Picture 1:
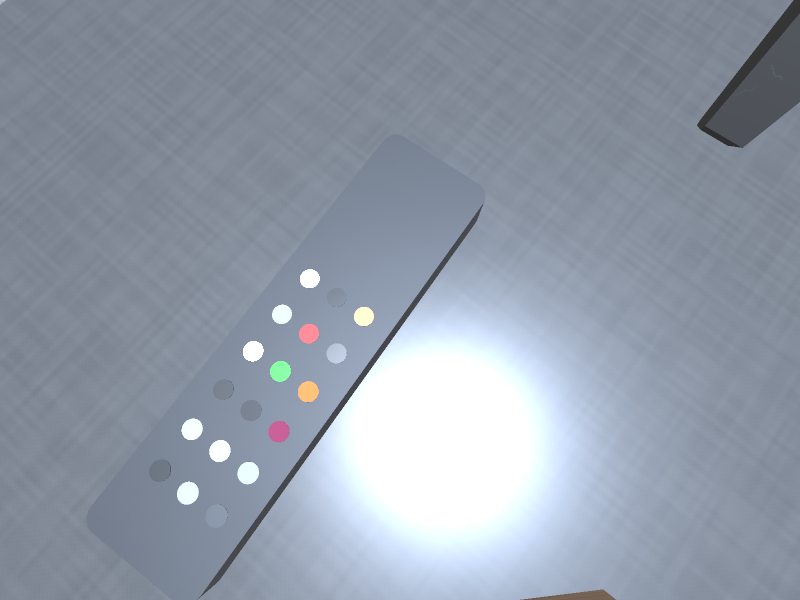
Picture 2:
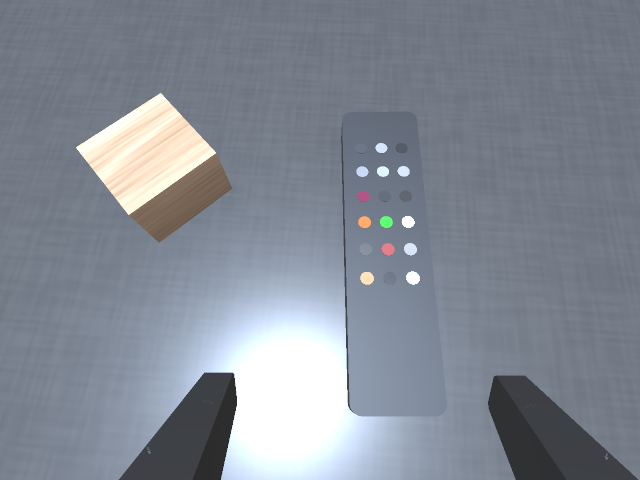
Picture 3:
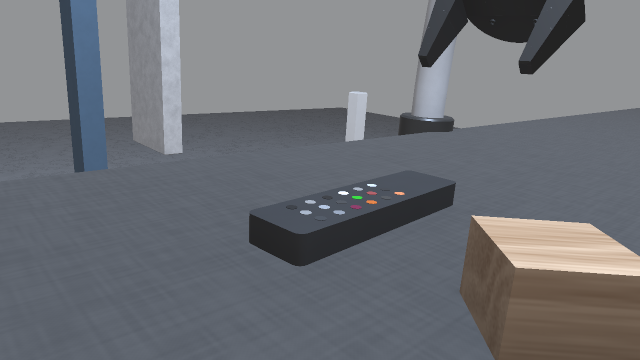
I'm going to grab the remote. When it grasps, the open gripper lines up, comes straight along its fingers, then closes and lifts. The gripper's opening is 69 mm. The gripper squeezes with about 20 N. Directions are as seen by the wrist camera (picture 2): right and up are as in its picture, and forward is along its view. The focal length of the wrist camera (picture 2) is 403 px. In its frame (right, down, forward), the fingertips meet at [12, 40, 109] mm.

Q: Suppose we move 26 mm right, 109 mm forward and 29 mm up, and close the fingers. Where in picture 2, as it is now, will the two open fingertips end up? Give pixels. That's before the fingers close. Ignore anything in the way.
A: [324, 261] and [452, 261]

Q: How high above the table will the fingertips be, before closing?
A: 15 mm

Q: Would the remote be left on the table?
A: No
